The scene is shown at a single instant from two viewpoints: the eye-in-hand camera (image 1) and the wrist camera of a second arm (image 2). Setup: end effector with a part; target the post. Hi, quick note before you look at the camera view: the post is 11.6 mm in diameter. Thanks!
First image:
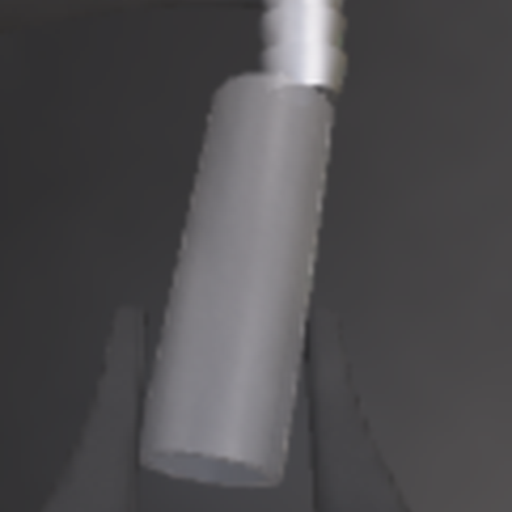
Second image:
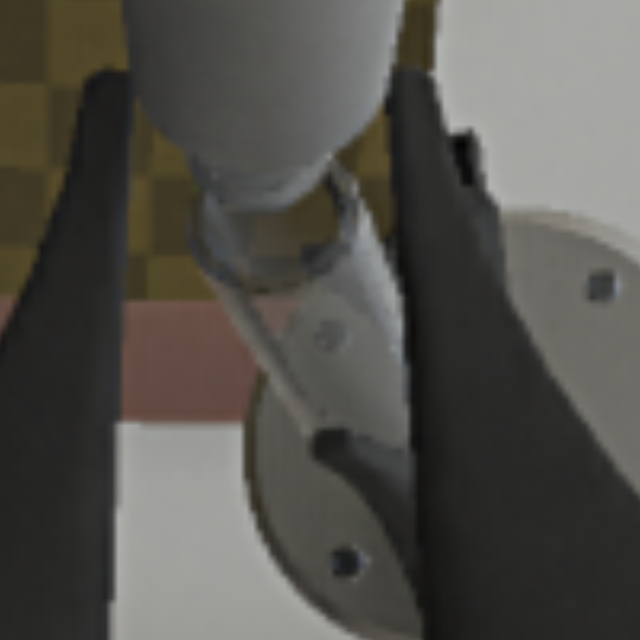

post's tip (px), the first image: [302, 96]
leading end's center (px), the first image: [273, 106]
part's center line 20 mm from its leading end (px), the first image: [248, 249]
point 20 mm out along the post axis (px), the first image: [301, 250]
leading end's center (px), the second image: [272, 215]
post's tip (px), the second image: [256, 167]
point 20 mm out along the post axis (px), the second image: [253, 243]
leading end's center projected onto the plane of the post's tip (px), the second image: [272, 207]
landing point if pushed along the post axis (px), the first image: [273, 92]
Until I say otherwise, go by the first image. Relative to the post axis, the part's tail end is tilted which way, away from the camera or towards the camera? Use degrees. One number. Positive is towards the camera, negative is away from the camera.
13.3
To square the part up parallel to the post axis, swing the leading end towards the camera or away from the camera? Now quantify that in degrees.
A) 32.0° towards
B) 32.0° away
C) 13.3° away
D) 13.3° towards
D
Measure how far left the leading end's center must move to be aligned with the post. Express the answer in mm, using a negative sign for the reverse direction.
-3.6
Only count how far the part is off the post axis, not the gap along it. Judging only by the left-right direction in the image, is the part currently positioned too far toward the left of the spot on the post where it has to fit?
Yes
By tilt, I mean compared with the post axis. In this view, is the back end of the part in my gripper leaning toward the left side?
Yes
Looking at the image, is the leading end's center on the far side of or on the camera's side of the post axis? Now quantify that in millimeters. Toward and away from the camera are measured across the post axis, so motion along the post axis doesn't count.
1.5 mm to the camera's side
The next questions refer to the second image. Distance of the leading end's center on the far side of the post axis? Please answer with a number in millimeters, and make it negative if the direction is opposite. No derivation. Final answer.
-3.6
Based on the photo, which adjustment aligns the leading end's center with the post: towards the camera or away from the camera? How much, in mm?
3.6 mm away
